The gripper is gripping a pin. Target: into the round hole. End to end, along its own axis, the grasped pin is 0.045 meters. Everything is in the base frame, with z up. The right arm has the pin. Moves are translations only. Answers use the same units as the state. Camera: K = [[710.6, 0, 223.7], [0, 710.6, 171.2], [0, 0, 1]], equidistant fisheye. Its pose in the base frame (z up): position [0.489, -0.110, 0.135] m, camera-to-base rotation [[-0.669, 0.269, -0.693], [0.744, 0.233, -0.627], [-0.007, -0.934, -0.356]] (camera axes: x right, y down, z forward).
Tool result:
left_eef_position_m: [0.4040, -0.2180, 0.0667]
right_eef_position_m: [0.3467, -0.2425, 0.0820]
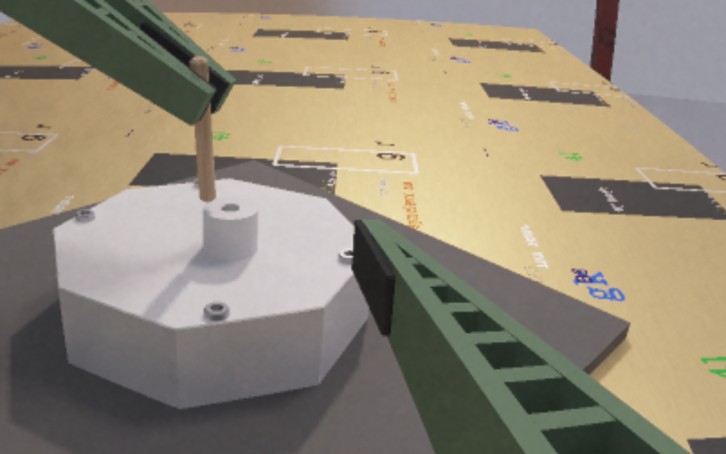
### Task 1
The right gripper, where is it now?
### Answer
[0.3467, -0.2425, 0.0820]
